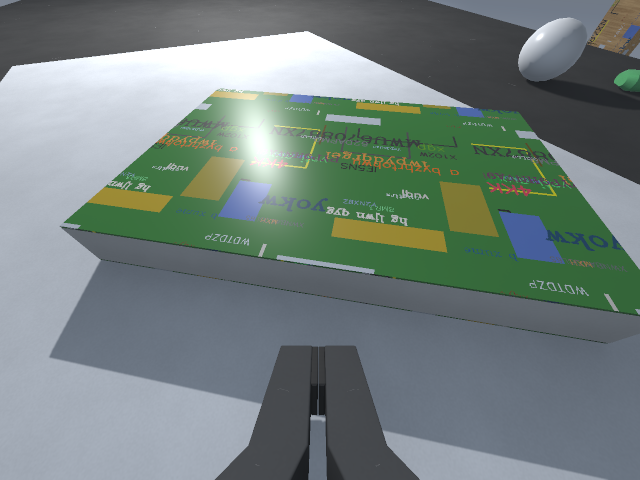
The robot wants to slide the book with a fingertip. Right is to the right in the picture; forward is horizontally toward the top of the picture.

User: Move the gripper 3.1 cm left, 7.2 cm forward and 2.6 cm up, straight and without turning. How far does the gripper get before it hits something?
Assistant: About 2.8 cm

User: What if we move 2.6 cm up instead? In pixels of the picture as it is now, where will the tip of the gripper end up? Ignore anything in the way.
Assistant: (318, 332)
